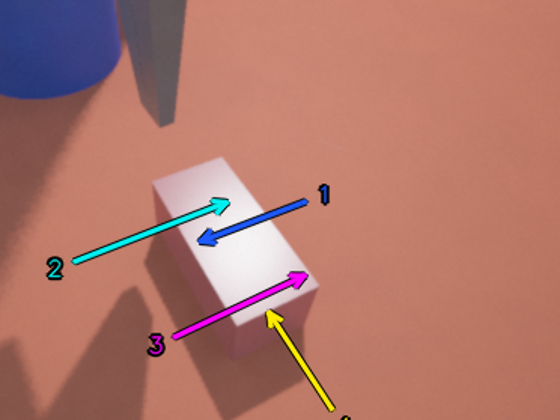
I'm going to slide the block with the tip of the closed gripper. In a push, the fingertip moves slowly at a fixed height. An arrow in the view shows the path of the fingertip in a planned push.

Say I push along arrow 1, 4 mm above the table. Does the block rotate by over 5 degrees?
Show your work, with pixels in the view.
The push goes from [305, 201] to [200, 241].
In the view, it goes mostly left.
The center of mass is at [226, 251]. Projected to the push's height, it's at [225, 265].
The push's line passes above the center of mass.
Pushing left, above the center of mass, turns it counterclockwise.
Answer: Yes
